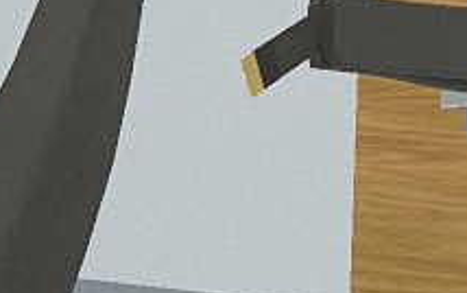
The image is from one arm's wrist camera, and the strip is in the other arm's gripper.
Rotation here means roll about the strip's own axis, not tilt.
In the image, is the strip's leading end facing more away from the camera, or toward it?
Toward
